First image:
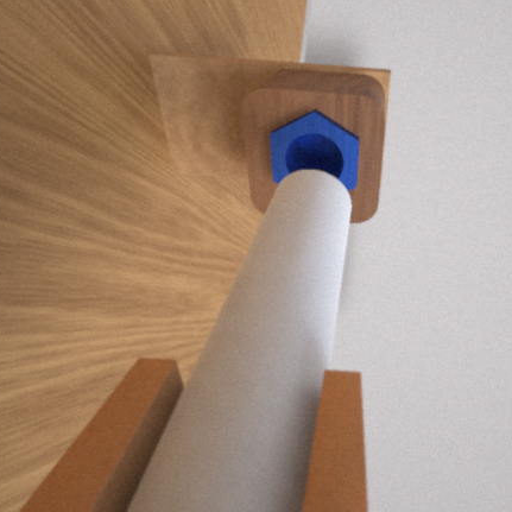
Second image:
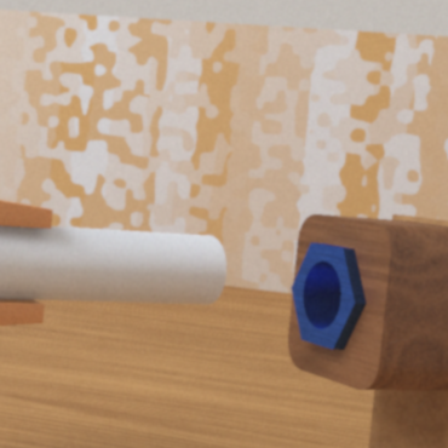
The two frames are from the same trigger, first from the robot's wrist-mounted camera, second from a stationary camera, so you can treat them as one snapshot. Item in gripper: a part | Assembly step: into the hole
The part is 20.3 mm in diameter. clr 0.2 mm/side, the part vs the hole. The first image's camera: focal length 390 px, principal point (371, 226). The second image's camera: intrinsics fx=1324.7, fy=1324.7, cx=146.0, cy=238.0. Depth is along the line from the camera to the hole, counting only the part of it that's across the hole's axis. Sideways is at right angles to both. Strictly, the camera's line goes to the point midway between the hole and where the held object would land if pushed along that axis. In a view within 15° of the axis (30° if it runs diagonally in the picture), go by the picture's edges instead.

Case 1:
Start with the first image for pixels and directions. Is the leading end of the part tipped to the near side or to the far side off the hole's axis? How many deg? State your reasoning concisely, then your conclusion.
Leading end at (313, 204)
50 mm back along its center line: (264, 370)
If it were straight, that would be at (262, 357)
The difference has a component of 12.7 px to the far side
At about 4.21 px/mm, that's 12.7 / 4.21 = 3.0 mm
Its rear end leans asin(3.0 / 50) = 3° that way, so its leading end points to the near side
Answer: 3° to the near side

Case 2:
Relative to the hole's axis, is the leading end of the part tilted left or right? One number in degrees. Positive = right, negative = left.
-1

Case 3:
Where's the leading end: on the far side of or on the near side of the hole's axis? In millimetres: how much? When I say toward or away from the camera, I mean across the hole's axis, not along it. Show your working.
The first image: leading end at (313, 204), hole at (314, 161)
The second image: leading end at (207, 270), hole at (321, 295)
Let g be the gap along the axis, d the offset away from the first image's camera, and s the offset to the right in the first image
s ≈ 3.9 mm
In the first image it looks 10.3 mm out along the axis: 0.41 g + 0.91 d - 0.03 s = 10.3
In the second image it looks 33.3 mm out along the axis: 0.83 g - 0.5 d - 0.23 s = 33.3
Solving: g = 37.8 mm, d = -5.6 mm
Answer: 5.6 mm to the near side
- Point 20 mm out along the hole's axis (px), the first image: (304, 186)
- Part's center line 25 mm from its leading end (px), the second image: (132, 266)
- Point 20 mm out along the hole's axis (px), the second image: (264, 292)
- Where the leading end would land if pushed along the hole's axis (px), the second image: (316, 275)
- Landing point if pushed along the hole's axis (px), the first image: (330, 152)

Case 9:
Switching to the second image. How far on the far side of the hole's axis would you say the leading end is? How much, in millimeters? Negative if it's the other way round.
3.3

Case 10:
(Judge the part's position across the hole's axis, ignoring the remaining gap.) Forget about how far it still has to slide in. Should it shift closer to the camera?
Yes
